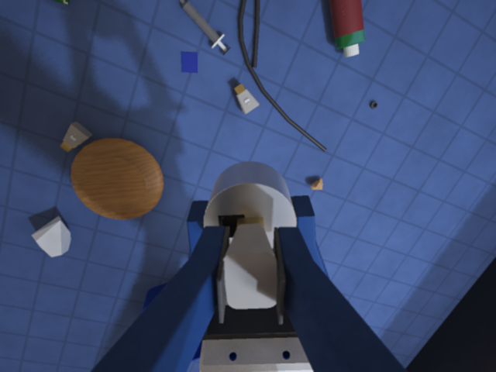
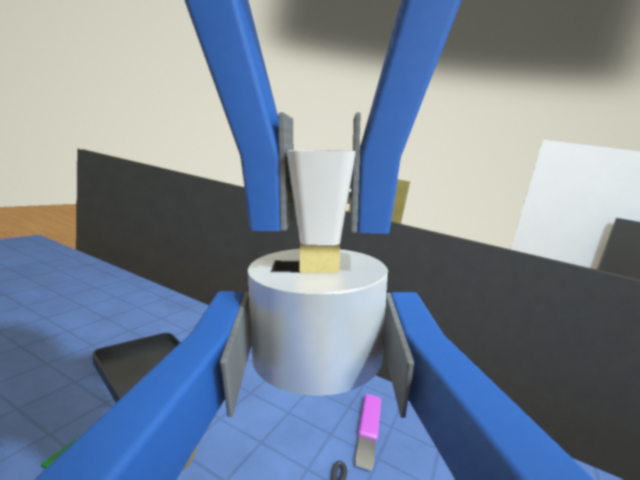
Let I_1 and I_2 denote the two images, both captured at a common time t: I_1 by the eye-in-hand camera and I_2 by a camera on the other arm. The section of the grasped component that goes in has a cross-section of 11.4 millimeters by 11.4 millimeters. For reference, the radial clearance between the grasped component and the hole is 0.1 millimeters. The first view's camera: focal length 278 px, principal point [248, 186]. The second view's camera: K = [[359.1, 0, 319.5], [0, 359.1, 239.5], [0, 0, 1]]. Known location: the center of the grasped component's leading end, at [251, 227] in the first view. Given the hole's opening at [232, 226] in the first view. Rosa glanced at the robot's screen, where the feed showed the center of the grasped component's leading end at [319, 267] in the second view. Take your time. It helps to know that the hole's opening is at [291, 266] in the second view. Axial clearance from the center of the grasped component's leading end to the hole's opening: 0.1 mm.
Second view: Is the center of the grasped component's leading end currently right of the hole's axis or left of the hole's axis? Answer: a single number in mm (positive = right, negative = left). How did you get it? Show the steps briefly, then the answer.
Leading end at [319, 267], hole at [291, 266]
Gap along the axis ≈ 0.1 mm
Pushed straight in, it lands at [319, 267]
Its miss has a component of 27.9 px right
Scale that way ≈ 3.25 px/mm
Offset = 27.9 / 3.25 = 8.6 mm
Answer: 8.6
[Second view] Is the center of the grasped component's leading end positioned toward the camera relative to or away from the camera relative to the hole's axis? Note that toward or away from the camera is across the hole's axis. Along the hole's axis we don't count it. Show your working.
The second view: leading end at [319, 267], hole at [291, 266]
The first view: leading end at [251, 227], hole at [232, 226]
Let g be the gap along the axis, d the offset away from the second view's camera, and s the offset to the right in the second view
s ≈ 8.6 mm
In the second view it looks -0.4 mm out along the axis: 0.95 g + 0.31 d - 0.01 s = -0.4
In the first view it looks -0.4 mm out along the axis: 0.53 g - 0.83 d - 0.19 s = -0.4
Solving: g = 0.1 mm, d = -1.4 mm
Answer: toward
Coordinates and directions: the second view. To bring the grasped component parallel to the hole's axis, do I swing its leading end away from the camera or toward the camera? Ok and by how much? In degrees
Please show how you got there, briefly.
If it were straight, the grasped component would be seen about 71° from end-on
It's seen about 71° from end-on
Its back end leans 71 - 71 = 0°
Answer: 0°
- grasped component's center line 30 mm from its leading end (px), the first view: [250, 272]
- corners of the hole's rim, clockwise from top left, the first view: [218, 215], [244, 214], [245, 236], [220, 237]
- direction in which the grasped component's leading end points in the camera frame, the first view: [0.01, -0.40, 0.92]
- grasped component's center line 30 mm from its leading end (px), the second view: [320, 167]
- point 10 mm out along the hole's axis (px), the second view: [291, 234]
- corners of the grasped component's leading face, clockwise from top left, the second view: [302, 261], [336, 261], [338, 273], [301, 272]
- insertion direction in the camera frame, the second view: [-0.01, 0.97, 0.25]
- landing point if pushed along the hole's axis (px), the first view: [251, 227]
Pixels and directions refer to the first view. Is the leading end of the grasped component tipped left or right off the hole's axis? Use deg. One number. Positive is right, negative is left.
0
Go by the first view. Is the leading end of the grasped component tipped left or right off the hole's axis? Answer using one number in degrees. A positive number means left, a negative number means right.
0
